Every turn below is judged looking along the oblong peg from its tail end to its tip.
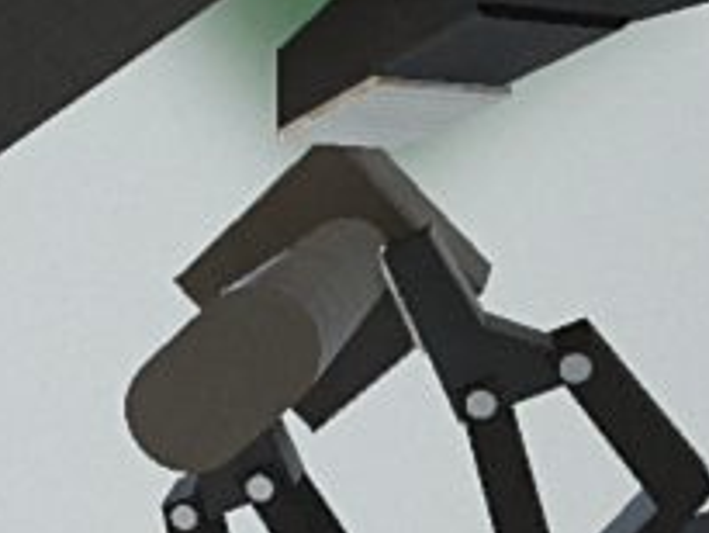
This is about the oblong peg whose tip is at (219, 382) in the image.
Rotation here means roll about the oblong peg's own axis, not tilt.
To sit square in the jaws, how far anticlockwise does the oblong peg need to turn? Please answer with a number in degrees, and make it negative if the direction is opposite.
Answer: 18
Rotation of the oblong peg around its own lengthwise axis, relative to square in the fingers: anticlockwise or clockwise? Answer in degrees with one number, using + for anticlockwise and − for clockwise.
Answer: -18
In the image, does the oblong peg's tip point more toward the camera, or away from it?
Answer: Toward
